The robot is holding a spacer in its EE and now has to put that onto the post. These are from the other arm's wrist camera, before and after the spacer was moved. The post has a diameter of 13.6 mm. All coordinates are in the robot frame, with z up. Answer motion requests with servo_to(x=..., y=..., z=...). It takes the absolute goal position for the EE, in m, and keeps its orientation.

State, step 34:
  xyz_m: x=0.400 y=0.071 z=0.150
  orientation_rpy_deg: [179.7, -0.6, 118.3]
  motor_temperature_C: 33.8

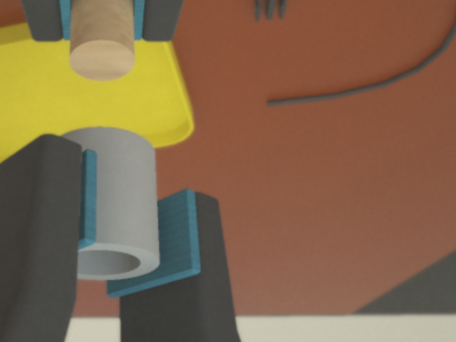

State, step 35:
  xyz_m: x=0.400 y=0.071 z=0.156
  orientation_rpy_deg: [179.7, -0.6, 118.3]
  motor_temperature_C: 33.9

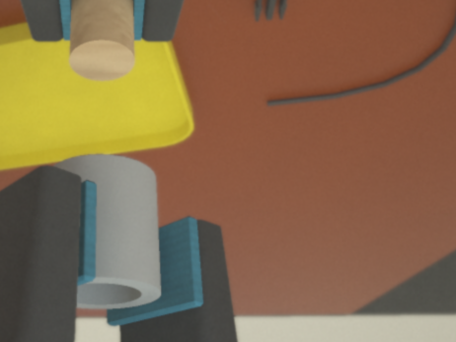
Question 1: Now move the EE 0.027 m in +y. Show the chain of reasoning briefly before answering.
Now at x=0.400 y=0.071 z=0.156
Move by x=0.000 y=0.027 z=0.000
x: 0.400 + 0.000 = 0.400
y: 0.071 + 0.027 = 0.098
z: 0.156 + 0.000 = 0.156
Answer: servo_to(x=0.400, y=0.098, z=0.156)
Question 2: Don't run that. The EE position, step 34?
x=0.400 y=0.071 z=0.150
